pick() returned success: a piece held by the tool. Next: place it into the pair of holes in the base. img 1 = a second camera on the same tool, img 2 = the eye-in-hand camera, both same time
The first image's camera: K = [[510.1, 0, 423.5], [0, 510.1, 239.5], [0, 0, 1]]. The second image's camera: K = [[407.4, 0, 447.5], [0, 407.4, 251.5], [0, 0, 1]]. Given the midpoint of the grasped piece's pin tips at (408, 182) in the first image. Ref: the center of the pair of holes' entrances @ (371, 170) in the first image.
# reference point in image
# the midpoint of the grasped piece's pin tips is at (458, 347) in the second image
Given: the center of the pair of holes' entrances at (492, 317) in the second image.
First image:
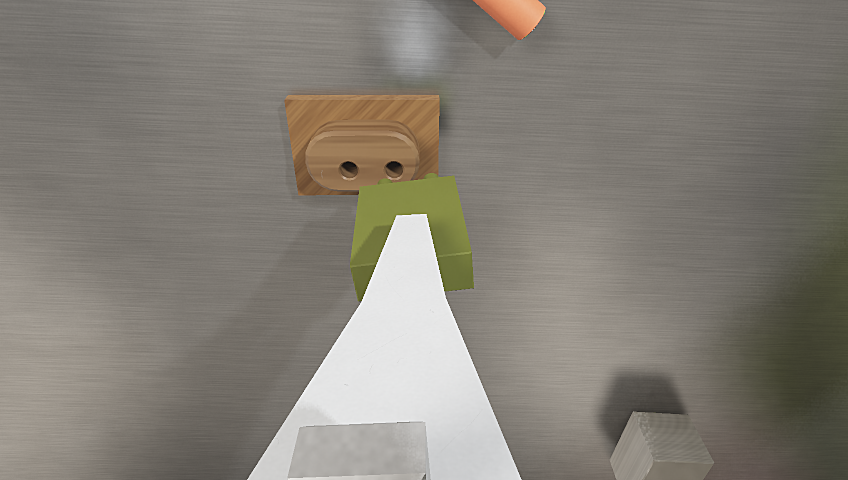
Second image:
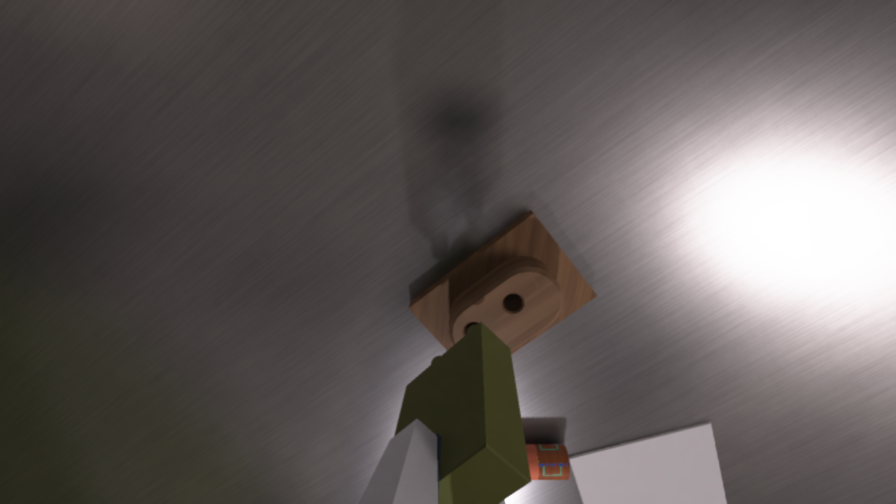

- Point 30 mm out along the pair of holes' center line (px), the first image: (364, 207)
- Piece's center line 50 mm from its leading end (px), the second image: (451, 462)
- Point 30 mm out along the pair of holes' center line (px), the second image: (500, 363)
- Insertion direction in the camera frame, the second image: [0.03, -0.30, 0.95]
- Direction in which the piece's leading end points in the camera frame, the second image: [0.06, -0.32, 0.95]
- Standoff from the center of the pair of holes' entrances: 7 mm
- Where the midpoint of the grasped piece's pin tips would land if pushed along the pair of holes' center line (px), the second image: (458, 337)
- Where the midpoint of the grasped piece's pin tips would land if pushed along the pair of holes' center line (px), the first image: (408, 174)

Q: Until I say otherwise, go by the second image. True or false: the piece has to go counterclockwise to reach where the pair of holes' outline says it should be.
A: False.

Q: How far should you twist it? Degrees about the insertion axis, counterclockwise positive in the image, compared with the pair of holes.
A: -6

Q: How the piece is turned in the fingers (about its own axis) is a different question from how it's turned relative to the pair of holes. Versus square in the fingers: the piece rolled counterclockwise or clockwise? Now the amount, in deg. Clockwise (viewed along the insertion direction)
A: Counterclockwise, 2°

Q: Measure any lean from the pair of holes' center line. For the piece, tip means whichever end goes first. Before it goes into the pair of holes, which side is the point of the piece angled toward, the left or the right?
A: It's angled toward the right.

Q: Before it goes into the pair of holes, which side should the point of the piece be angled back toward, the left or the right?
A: It should be angled back toward the left.

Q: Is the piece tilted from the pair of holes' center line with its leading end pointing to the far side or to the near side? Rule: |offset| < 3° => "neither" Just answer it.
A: neither

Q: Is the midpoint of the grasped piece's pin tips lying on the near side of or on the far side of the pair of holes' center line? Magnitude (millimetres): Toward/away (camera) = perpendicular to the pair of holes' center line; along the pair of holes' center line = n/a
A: Far side, 7 mm
